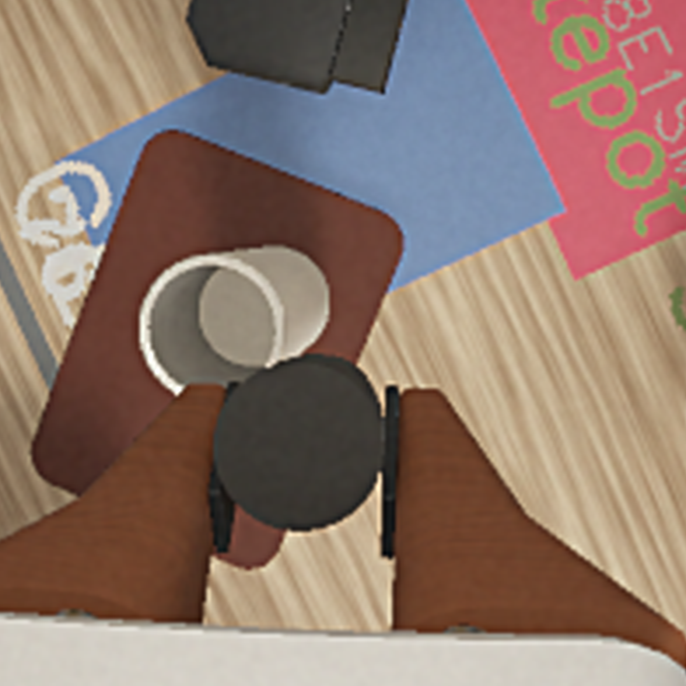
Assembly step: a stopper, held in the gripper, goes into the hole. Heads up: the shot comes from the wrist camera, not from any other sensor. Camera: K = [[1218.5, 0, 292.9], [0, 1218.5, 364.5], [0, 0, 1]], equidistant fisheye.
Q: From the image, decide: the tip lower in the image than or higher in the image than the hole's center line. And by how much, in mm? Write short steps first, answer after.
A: Tip at [324, 407], hole at [211, 329]
Gap along the axis ≈ 3.1 mm
Pushed straight in, it lands at [326, 404]
Its miss has a component of 72.9 px down in the image
Scale that way ≈ 7.05 px/mm
Offset = 72.9 / 7.05 = 10.3 mm
Final answer: Lower, 10.3 mm
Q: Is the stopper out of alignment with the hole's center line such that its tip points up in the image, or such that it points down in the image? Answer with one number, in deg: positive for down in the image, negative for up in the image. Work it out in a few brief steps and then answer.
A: Tip at [324, 407]
30 mm back along its center line: [303, 440]
If it were straight, that would be at [296, 447]
The difference has a component of 6.9 px up in the image
At about 8.65 px/mm, that's 6.9 / 8.65 = 0.8 mm
Its rear end leans asin(0.8 / 30) = 2° that way, so its tip points down in the image
Final answer: +2
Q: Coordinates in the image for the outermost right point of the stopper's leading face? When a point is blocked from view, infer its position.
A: [377, 408]
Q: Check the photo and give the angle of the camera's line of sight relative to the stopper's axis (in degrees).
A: 8°
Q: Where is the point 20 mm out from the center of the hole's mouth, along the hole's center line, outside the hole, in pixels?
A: [179, 343]
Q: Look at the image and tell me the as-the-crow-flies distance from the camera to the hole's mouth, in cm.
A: 17.2 cm
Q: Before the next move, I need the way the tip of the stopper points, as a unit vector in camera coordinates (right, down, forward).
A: [0.11, -0.09, 0.99]
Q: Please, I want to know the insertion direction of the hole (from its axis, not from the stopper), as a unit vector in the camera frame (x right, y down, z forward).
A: [0.13, -0.11, 0.98]
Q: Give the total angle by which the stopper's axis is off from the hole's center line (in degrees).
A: 2°
